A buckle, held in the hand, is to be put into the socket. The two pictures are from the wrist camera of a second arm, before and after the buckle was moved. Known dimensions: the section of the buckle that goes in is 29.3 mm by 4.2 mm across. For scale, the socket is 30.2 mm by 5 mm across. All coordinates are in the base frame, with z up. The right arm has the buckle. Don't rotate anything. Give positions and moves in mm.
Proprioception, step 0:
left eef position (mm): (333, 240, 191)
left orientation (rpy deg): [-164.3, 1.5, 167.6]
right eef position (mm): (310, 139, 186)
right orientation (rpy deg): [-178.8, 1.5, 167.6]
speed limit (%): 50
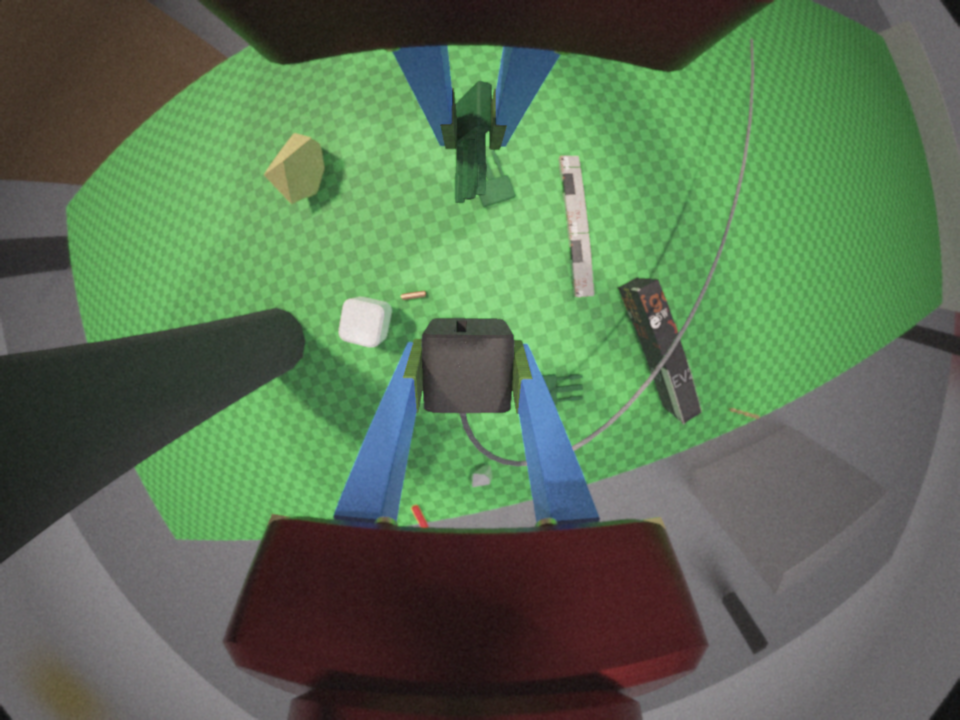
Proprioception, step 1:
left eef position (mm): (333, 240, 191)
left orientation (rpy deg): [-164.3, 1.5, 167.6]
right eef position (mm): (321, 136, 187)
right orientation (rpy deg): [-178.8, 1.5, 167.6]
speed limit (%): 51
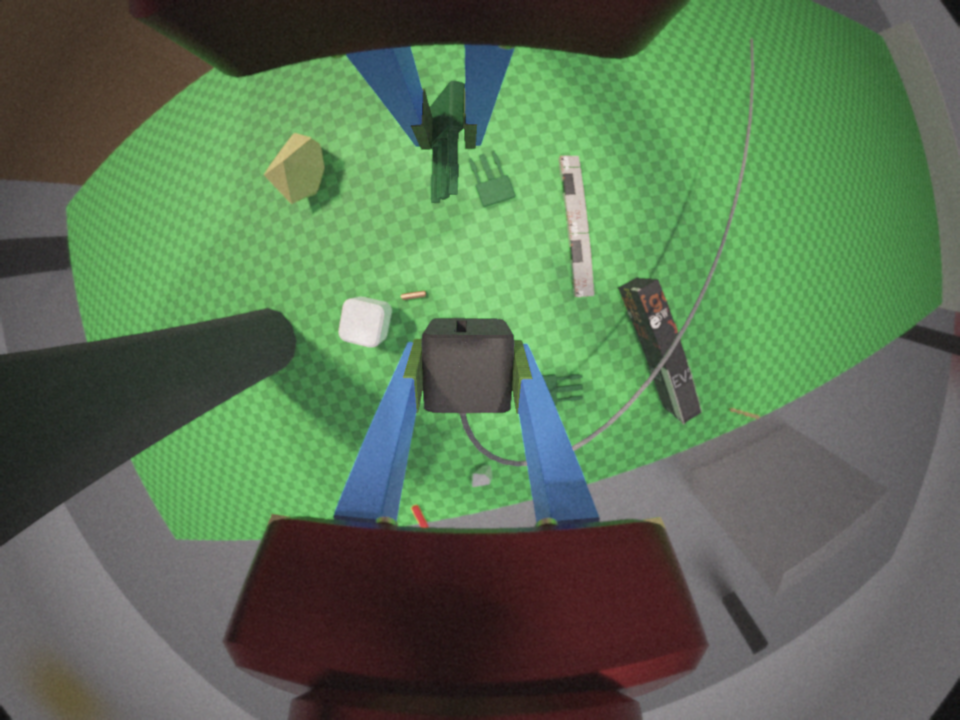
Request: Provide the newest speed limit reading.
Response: 51%
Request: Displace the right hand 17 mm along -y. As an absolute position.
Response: (321, 119, 187)
